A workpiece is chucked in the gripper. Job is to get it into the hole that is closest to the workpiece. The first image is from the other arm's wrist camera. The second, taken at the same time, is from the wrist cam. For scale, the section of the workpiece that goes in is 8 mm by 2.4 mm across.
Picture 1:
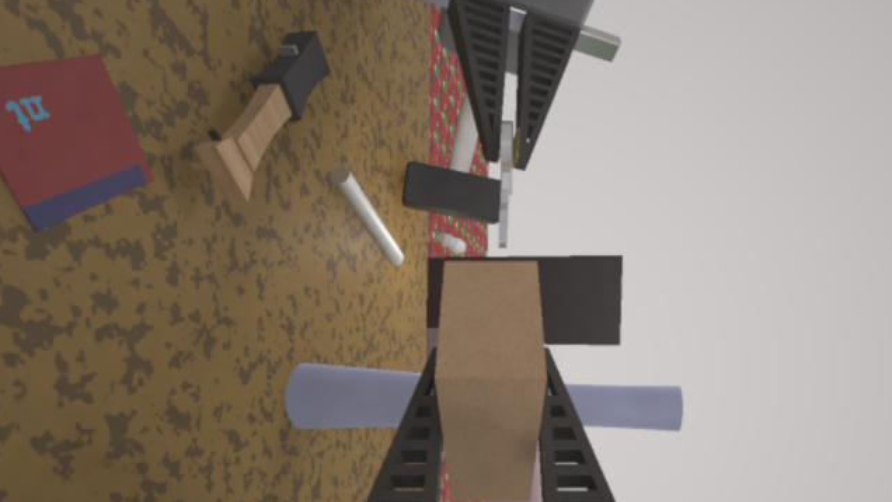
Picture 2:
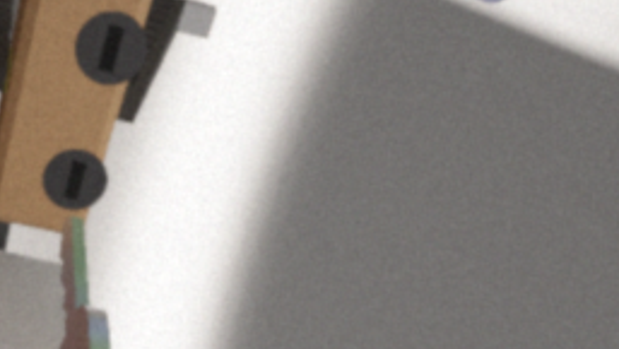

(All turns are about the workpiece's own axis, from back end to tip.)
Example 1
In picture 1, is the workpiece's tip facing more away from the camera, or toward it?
Toward
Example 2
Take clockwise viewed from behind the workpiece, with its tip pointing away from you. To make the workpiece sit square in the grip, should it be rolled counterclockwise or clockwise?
Counterclockwise
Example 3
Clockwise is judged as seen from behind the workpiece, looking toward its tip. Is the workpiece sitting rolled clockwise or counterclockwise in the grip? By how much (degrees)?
Clockwise, 19 degrees
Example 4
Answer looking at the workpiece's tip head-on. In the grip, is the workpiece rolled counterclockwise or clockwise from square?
Counterclockwise
